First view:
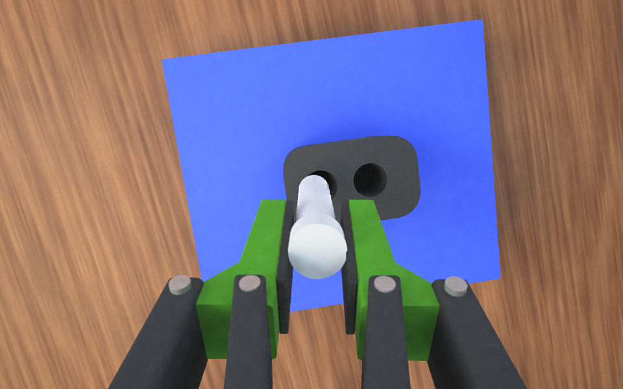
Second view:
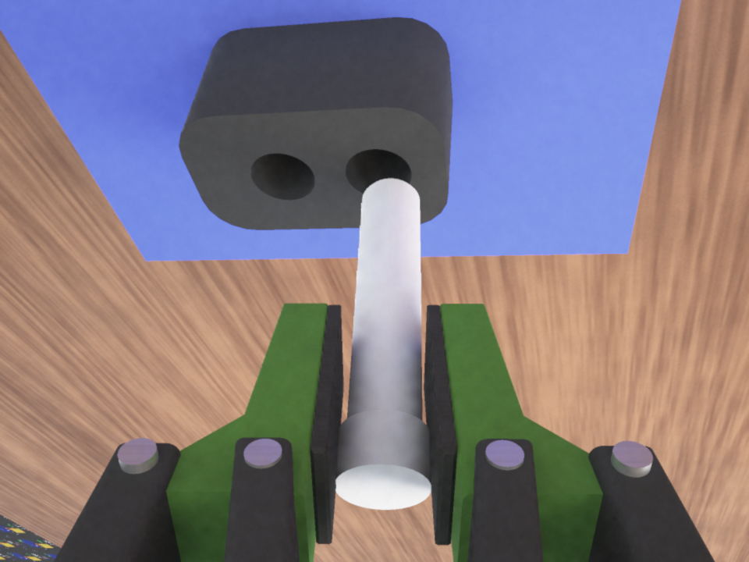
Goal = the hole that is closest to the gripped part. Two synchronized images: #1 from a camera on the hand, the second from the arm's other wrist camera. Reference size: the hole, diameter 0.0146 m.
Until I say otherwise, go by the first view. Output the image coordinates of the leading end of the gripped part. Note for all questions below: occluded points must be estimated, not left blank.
(313, 189)

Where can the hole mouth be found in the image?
(320, 187)

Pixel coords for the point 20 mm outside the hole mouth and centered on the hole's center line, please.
(325, 194)

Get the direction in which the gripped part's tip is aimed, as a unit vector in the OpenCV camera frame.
[-0.01, -0.24, 0.97]

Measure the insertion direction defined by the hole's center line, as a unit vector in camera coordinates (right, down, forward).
[-0.07, -0.14, 0.99]

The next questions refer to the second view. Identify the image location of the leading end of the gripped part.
(390, 198)

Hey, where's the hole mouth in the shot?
(378, 174)

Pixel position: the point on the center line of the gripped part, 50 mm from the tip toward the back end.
(385, 397)

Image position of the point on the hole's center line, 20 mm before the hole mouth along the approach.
(369, 244)

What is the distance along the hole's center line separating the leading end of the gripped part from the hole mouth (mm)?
6.9 mm

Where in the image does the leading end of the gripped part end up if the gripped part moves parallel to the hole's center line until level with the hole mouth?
(393, 175)

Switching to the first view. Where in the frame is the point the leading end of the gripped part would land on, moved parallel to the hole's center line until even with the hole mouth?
(312, 187)

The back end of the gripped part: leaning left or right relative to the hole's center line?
Left

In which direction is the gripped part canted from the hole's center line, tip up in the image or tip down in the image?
Up

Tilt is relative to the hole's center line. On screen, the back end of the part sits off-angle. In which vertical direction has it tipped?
Down

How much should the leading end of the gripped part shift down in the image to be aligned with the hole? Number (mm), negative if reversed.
0.2

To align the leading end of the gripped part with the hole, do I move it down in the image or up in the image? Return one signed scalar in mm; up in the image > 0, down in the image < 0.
-0.2

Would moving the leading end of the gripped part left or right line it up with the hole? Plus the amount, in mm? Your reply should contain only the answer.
Right, 3.3 mm

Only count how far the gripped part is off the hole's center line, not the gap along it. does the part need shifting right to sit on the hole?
yes

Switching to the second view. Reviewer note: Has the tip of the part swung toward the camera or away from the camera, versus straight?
The tip has swung 6° away from the camera.

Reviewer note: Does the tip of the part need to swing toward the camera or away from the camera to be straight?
The tip needs to swing 6° toward the camera.
